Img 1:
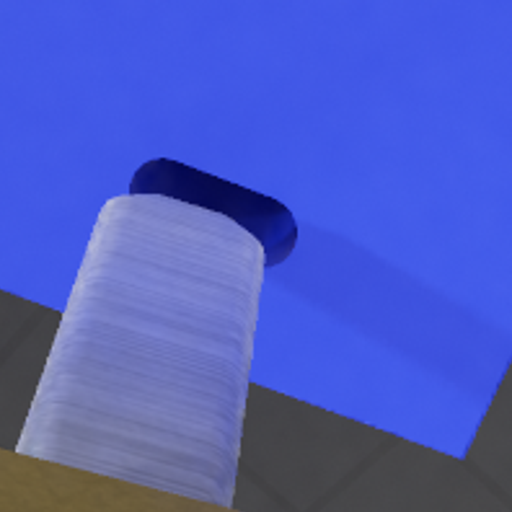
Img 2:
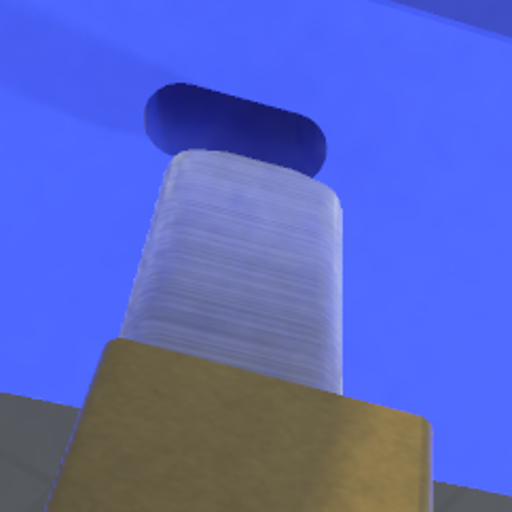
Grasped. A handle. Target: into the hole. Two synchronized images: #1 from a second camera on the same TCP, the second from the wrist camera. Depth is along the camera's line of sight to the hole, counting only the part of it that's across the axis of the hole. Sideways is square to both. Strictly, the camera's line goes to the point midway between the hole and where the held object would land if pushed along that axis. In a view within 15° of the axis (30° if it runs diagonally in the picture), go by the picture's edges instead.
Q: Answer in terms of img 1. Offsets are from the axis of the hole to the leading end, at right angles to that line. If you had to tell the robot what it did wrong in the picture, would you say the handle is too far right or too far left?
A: I'd say it's too far left.

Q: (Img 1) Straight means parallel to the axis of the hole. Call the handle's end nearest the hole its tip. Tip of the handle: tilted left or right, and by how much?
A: Left by 5.4°

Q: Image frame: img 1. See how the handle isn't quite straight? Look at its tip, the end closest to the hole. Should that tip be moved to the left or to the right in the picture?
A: Right

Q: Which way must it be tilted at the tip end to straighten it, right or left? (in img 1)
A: right

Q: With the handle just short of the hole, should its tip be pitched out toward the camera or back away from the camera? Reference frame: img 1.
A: Back away from the camera

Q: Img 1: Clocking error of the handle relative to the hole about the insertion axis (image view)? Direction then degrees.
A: CCW 1.7 deg
